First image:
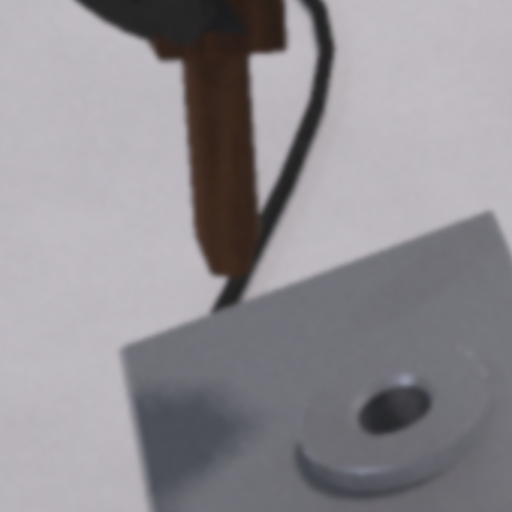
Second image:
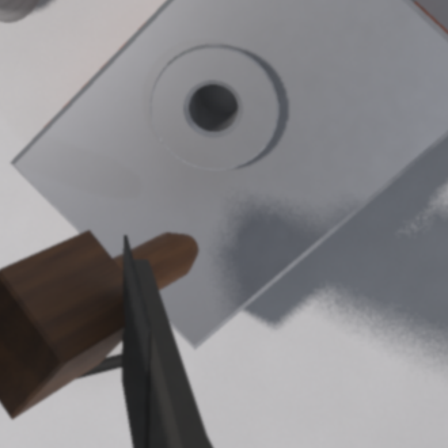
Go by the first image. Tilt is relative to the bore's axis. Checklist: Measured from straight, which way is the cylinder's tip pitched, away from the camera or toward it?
The tip is pitched 16° toward the camera.
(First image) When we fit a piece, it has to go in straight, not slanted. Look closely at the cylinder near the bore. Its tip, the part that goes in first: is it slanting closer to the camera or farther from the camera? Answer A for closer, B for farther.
A
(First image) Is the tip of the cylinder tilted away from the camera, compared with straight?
No
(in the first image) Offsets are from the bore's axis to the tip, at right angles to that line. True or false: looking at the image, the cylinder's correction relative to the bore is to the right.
True
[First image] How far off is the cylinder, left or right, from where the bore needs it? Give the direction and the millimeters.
12.9 mm left
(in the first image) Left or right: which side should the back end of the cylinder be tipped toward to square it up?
Left
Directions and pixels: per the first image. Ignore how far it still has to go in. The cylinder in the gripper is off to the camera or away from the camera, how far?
Away from the camera, 19.9 mm.
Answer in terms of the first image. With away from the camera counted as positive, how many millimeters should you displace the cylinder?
-19.9 mm
